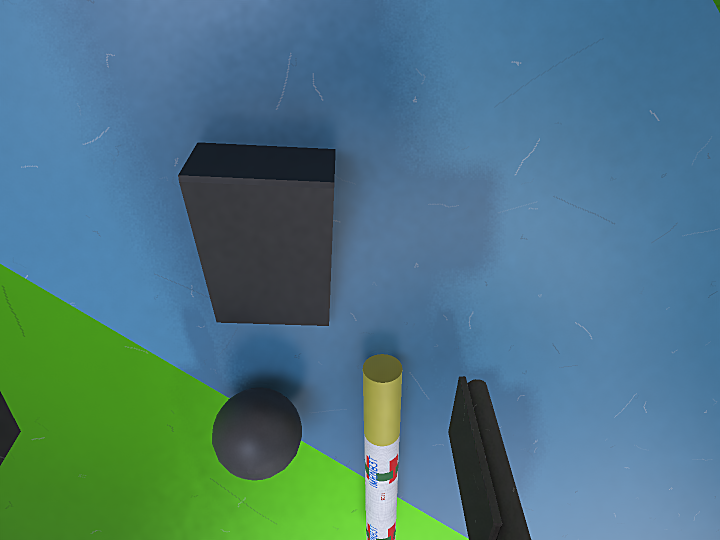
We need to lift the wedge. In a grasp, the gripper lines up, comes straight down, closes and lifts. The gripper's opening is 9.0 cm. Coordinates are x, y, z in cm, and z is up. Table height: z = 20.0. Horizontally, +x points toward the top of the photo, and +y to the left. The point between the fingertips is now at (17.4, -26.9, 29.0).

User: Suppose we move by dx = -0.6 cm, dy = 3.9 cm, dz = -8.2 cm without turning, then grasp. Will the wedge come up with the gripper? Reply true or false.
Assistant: false

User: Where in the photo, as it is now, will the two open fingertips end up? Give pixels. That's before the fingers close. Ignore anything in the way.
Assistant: (22, 225) and (295, 229)

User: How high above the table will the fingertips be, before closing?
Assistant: 0.8 cm

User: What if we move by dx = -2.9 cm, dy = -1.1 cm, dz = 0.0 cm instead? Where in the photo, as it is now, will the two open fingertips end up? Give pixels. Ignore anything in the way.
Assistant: (105, 487) and (488, 486)

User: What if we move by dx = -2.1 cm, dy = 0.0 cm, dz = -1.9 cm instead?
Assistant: (77, 402) and (432, 403)
